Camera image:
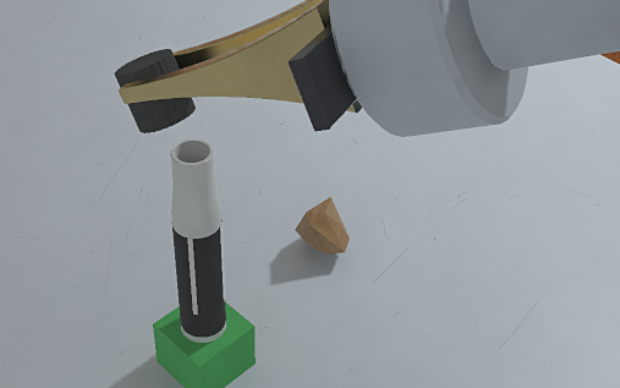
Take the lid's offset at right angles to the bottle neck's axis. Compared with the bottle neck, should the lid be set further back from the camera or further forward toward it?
Further back
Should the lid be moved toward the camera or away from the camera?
away from the camera
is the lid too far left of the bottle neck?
yes
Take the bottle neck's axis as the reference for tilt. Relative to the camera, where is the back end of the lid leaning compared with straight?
Away from the camera
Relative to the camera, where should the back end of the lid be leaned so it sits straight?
Toward the camera
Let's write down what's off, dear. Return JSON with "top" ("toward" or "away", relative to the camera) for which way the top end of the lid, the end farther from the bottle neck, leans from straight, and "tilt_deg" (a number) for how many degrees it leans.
{"top": "away", "tilt_deg": 20.5}
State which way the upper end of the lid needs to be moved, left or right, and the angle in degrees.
Right, 18.3 degrees
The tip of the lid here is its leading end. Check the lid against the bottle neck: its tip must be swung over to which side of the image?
Left
